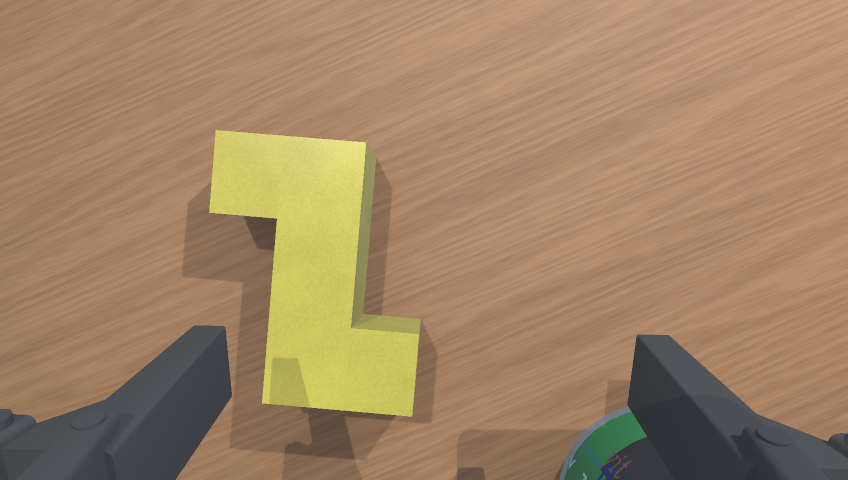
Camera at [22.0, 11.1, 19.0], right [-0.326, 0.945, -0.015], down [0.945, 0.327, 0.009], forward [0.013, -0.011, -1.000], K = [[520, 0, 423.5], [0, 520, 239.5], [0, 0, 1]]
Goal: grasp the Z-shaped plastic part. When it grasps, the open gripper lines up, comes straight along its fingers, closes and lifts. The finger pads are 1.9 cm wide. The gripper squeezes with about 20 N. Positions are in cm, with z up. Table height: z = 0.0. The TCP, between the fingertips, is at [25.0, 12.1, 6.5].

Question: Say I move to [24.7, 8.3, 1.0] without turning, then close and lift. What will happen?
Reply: It's held firmly, and lifts cleanly.

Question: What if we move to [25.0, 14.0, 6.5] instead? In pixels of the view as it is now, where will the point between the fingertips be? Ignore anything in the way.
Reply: [504, 393]

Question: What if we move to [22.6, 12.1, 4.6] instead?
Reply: [458, 268]

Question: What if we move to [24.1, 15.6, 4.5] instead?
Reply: [558, 360]
